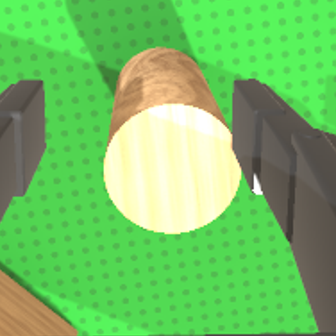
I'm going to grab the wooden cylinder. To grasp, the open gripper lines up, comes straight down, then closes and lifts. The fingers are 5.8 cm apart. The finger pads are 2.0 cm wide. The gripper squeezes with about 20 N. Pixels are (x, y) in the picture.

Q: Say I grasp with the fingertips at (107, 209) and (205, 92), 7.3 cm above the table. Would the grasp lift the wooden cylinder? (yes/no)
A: yes
